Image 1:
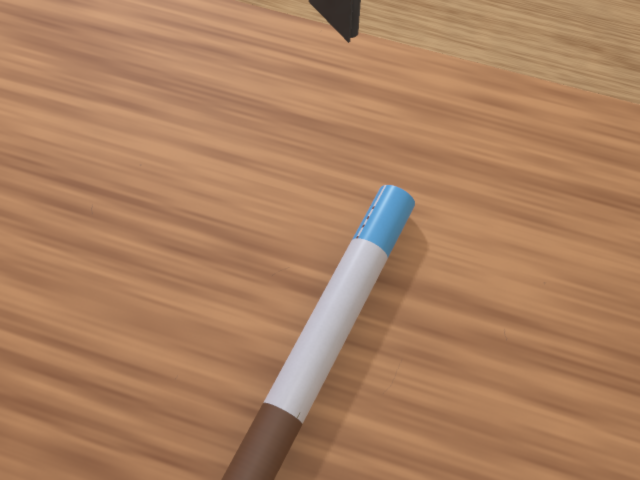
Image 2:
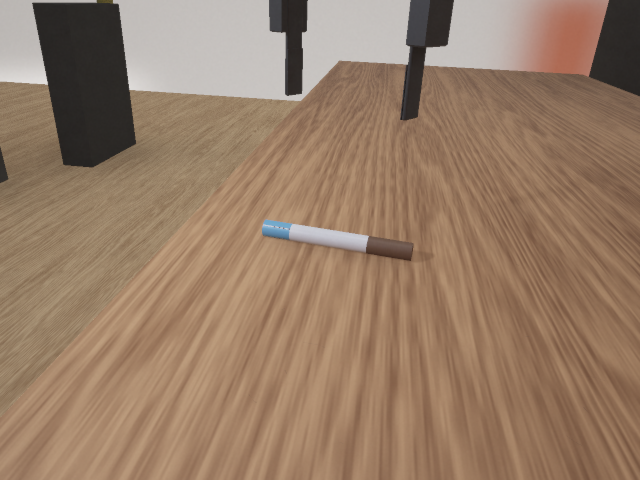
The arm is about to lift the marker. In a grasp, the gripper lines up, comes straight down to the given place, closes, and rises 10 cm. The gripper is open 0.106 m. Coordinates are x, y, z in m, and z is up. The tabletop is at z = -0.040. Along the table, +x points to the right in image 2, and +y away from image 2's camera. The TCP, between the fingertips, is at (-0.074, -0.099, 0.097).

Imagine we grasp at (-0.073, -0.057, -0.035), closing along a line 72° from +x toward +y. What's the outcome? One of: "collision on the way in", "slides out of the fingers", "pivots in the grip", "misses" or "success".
success
